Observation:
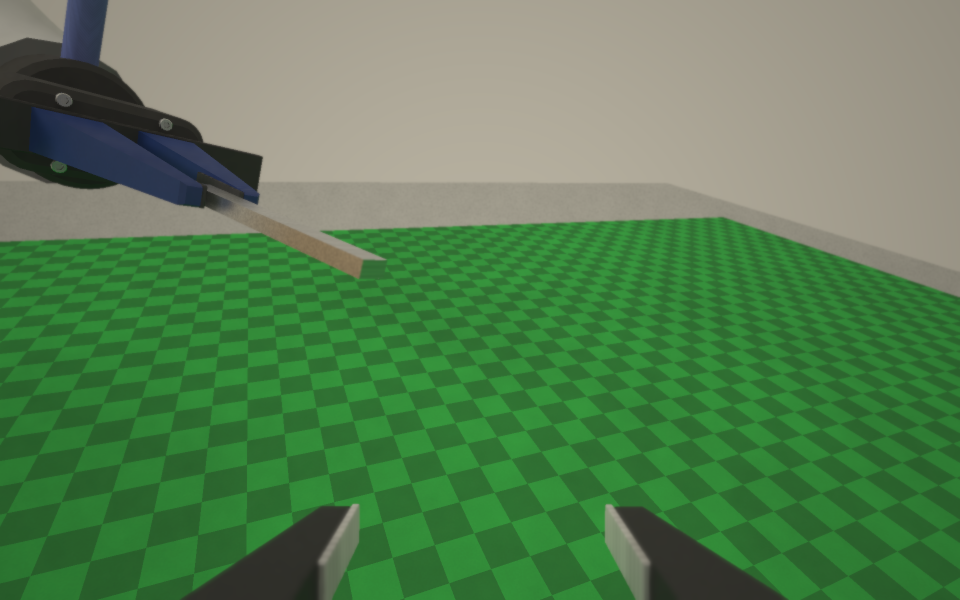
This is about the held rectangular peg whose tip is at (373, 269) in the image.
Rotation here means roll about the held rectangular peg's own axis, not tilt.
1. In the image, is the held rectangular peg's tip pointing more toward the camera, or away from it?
toward
